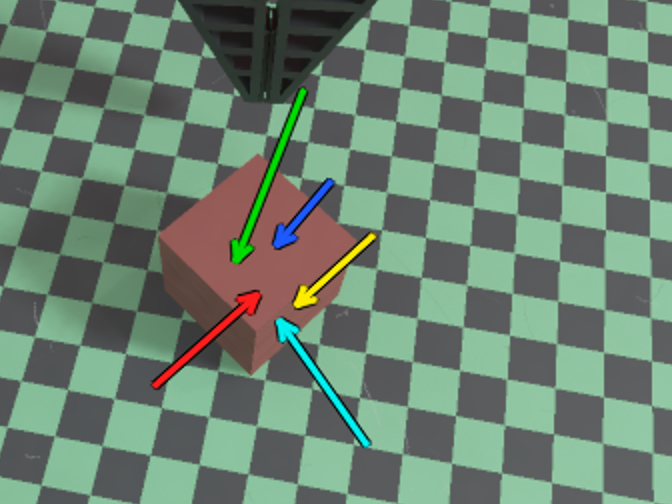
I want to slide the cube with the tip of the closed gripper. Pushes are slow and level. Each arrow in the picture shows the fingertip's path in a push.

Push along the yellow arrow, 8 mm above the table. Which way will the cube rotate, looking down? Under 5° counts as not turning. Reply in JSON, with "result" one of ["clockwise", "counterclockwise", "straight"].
{"result": "clockwise"}
